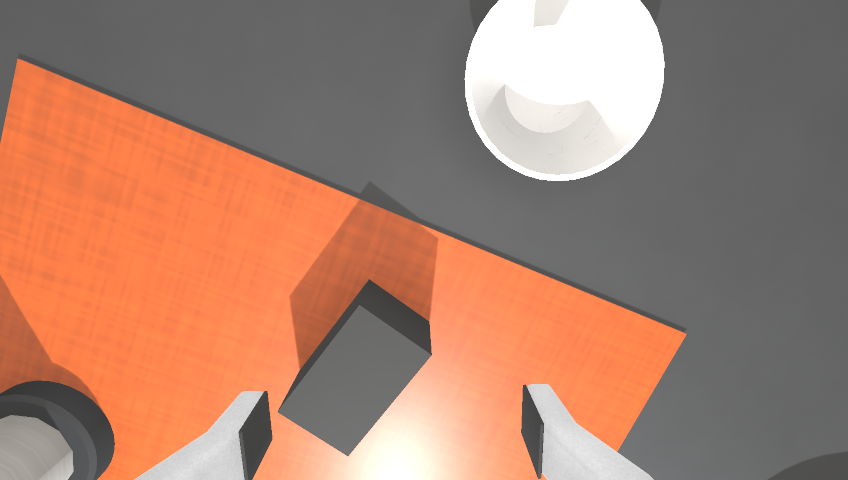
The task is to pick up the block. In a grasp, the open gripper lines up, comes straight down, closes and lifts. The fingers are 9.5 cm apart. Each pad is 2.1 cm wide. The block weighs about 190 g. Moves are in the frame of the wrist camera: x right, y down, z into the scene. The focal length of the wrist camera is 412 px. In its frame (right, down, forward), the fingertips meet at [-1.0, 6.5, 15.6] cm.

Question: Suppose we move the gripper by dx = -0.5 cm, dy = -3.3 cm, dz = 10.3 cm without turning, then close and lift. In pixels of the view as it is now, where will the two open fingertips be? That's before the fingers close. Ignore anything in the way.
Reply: [324, 293] and [475, 289]

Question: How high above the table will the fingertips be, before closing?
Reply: 2.0 cm

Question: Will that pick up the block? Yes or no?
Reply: No

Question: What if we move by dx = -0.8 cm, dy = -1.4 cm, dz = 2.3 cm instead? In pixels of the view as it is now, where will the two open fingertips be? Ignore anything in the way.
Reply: [272, 359] and [491, 354]

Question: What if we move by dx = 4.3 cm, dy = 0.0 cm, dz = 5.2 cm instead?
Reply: [394, 370] and [581, 366]
